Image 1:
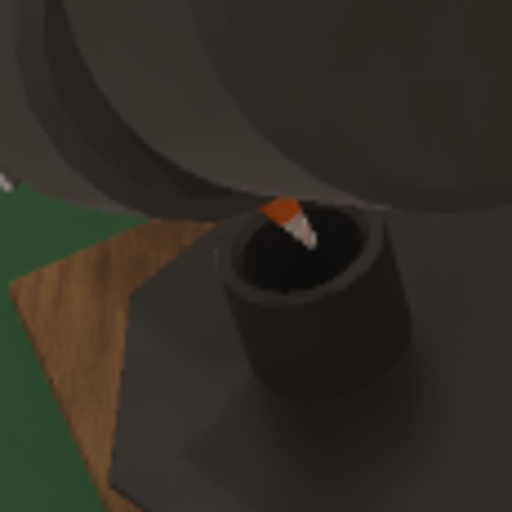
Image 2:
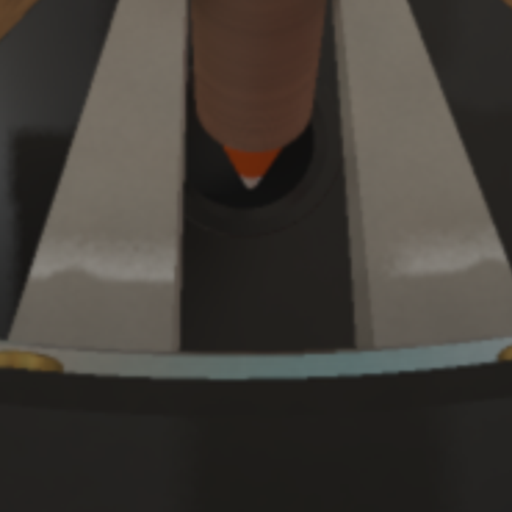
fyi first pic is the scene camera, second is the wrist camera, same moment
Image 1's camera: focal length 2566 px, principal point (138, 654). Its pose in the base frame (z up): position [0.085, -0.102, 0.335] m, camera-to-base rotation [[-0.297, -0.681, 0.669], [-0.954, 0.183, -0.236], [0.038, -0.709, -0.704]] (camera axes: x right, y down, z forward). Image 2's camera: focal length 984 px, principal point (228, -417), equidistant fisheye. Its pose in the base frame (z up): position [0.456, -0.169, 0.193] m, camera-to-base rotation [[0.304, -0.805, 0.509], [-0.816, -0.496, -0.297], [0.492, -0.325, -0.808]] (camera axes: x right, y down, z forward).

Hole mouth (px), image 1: (299, 242)
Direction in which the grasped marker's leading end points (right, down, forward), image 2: [0.00, 0.86, 0.51]
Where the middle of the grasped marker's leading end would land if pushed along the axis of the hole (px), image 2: (245, 181)
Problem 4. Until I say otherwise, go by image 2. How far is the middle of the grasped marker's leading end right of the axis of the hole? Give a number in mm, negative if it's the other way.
-1
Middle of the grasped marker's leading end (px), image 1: (314, 244)
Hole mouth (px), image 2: (249, 143)
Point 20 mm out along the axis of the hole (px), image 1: (275, 162)
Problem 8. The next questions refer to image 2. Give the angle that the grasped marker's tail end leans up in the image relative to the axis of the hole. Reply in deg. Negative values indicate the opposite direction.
31
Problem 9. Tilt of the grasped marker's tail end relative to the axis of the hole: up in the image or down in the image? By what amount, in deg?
31° up
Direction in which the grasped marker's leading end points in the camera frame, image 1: [0.65, 0.68, 0.34]
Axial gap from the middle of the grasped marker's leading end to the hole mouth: 4 mm
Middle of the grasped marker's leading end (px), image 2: (250, 183)
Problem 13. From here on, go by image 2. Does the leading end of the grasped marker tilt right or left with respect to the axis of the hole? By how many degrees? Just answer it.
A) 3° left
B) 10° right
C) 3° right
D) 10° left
B
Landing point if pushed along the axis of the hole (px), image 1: (318, 258)
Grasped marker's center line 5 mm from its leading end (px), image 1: (297, 224)
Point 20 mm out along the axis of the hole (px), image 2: (279, 152)
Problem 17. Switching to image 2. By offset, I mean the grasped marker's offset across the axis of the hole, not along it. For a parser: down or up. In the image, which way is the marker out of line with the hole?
down
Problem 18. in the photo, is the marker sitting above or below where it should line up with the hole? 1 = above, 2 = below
2
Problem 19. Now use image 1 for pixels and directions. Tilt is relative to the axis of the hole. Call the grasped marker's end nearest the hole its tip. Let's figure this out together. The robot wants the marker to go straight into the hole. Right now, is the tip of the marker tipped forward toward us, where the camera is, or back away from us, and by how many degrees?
Forward toward us, 24 degrees.
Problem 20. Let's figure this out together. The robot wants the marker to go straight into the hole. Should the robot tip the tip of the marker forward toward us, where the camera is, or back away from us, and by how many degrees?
Back away from us, 24 degrees.
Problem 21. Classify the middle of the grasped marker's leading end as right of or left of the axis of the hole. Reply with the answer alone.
Right
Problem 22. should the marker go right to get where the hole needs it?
no
